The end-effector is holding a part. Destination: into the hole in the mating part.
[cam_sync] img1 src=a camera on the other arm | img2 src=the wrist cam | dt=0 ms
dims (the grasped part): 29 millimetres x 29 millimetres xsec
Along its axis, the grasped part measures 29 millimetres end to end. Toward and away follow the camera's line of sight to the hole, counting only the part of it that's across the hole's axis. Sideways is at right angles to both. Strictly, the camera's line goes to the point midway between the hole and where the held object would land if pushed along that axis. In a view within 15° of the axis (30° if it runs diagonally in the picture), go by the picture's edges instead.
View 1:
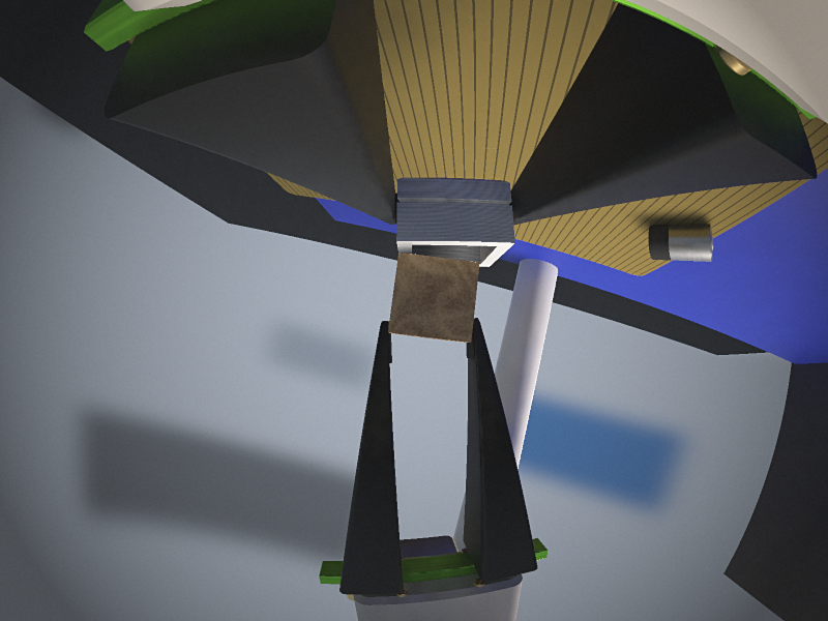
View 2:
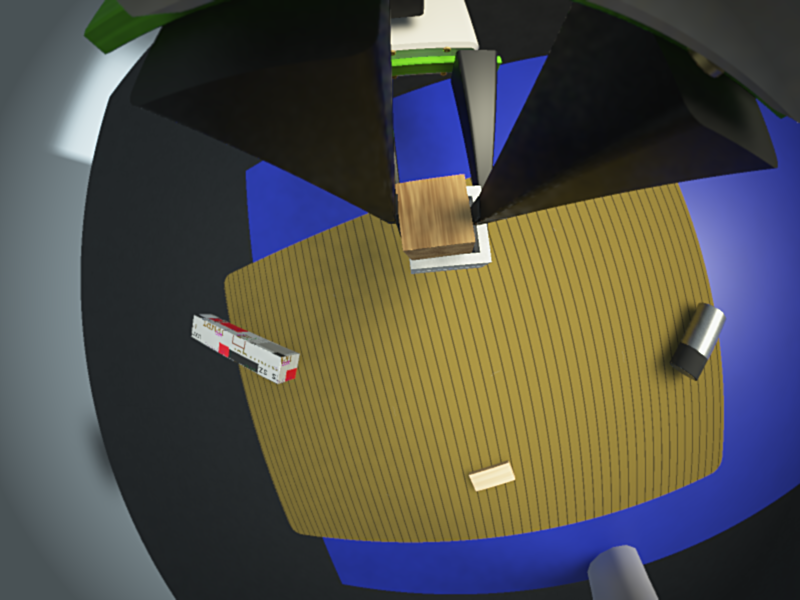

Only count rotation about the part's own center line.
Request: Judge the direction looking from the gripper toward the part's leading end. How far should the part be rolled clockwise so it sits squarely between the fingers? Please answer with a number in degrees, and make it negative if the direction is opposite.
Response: 7
